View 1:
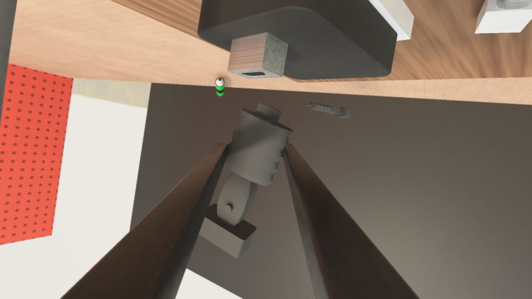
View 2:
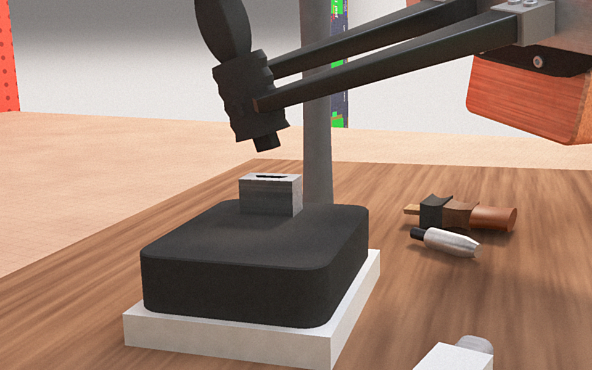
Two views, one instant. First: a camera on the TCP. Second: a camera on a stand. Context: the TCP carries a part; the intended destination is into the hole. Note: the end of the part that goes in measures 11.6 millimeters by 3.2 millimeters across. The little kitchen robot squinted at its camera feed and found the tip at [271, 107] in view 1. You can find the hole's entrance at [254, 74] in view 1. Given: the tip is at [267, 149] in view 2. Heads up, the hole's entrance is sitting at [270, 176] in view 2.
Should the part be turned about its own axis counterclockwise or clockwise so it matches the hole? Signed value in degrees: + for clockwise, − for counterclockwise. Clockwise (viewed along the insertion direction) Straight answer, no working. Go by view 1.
-24
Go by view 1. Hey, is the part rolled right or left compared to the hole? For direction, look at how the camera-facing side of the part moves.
right
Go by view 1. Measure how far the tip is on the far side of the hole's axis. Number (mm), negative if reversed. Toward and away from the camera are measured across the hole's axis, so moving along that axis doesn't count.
+5
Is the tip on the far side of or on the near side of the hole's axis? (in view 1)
far side
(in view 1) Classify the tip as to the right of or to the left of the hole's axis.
right
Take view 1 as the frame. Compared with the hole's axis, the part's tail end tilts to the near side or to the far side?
far side
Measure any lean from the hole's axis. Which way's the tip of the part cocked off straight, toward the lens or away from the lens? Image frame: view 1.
Toward
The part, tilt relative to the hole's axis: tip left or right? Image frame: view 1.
right
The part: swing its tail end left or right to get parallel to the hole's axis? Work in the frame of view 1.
right
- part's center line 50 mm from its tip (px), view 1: [235, 201]
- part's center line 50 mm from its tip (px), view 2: [220, 15]
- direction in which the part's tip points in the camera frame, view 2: [0.32, 0.93, 0.16]
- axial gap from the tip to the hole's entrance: 12 mm
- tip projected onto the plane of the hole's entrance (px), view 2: [268, 182]
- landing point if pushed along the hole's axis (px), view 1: [275, 80]
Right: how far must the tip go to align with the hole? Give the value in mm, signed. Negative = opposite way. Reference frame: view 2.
+1
